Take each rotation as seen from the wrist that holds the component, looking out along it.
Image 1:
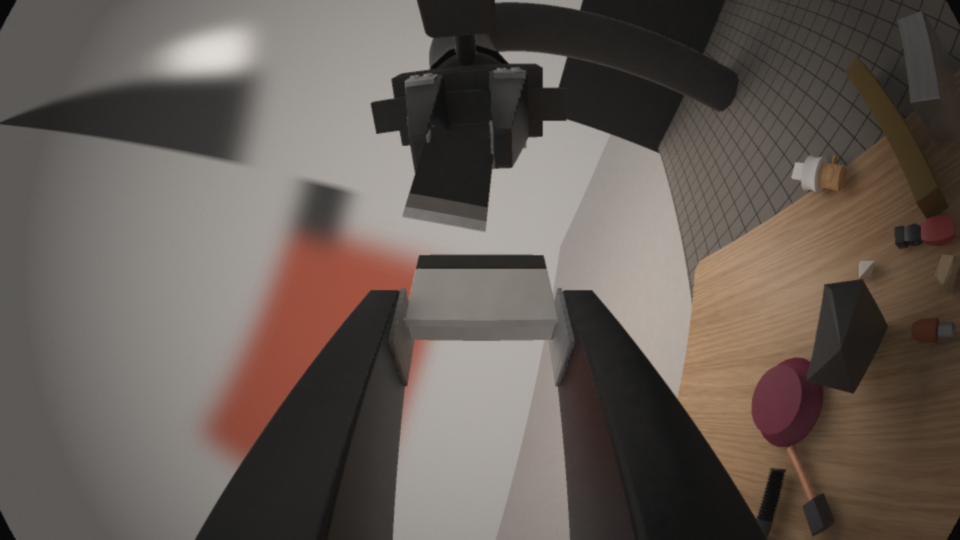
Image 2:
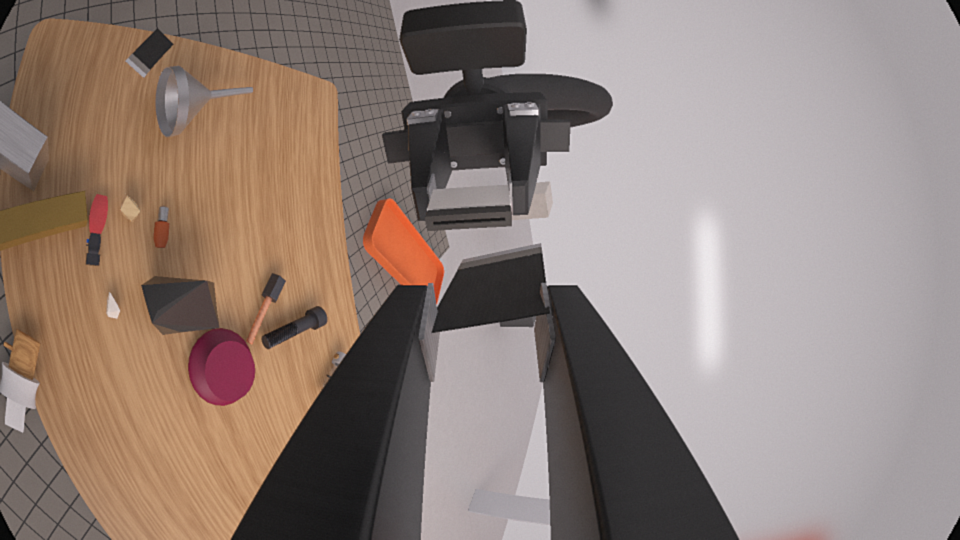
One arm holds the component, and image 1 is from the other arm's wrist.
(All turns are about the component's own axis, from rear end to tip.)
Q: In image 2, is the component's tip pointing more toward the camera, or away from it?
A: Away

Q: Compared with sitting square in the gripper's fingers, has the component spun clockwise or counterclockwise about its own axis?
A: Counterclockwise
